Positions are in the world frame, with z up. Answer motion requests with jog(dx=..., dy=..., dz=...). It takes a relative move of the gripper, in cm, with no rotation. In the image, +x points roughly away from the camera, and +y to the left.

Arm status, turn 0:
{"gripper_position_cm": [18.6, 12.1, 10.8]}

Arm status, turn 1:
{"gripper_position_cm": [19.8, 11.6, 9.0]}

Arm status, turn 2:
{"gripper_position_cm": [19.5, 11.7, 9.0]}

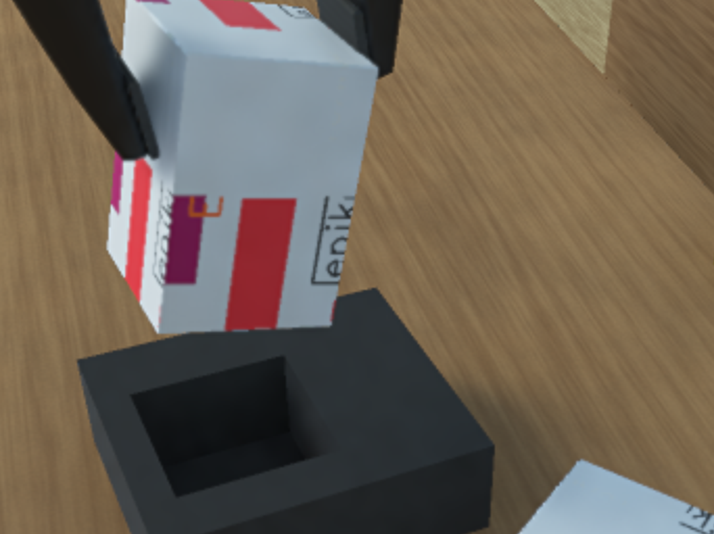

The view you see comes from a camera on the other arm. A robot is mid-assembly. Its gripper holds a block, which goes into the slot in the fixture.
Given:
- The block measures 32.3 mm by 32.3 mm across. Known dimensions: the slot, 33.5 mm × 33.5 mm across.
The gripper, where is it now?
[19.5, 11.7, 9.0]
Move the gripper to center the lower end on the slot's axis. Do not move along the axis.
jog(dx=-0.1, dy=0.0, dz=0.0)
